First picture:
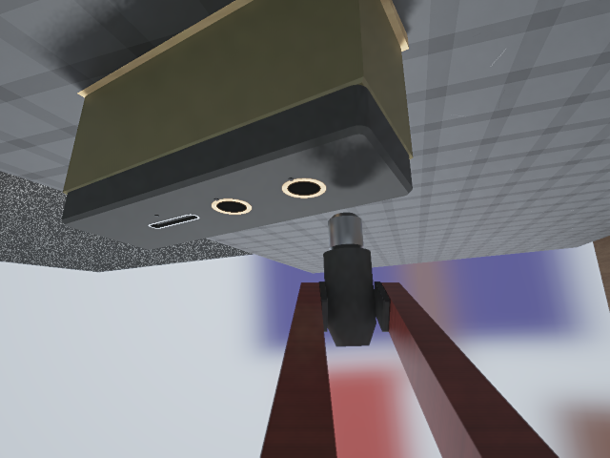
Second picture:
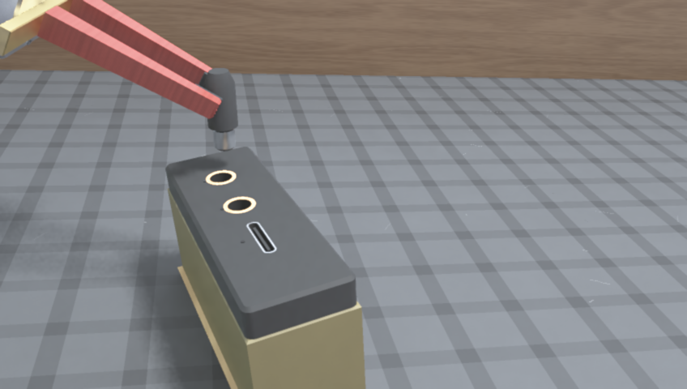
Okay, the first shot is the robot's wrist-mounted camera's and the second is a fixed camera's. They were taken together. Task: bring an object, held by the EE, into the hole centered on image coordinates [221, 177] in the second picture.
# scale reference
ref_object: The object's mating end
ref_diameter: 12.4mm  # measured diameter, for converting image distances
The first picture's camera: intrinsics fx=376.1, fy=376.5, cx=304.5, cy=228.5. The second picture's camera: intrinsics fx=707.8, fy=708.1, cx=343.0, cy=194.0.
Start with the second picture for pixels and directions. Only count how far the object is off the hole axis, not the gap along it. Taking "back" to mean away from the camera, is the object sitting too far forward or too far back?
too far back

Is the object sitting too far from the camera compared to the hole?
Yes

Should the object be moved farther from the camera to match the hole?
No

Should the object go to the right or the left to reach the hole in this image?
The left

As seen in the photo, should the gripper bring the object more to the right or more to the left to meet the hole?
It should bring it more to the left.

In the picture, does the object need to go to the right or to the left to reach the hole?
It needs to go to the left.

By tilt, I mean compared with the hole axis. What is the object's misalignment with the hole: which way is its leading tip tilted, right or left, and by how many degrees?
Left, 2.9 degrees

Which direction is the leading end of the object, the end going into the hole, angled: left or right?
left

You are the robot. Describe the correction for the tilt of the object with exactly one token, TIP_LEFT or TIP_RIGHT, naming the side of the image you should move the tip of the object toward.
TIP_RIGHT
